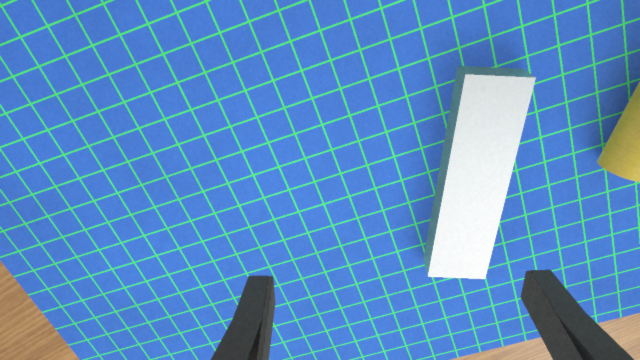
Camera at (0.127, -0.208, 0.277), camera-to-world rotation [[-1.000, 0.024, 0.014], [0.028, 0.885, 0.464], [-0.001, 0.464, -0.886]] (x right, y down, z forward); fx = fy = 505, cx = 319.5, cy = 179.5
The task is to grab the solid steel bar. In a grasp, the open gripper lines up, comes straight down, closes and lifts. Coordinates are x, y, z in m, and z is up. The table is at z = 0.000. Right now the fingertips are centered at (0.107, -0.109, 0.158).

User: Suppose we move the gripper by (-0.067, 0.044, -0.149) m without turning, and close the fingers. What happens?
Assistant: It's held firmly, and lifts cleanly.

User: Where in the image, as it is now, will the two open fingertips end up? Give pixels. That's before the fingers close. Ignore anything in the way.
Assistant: (411, 181) and (535, 179)
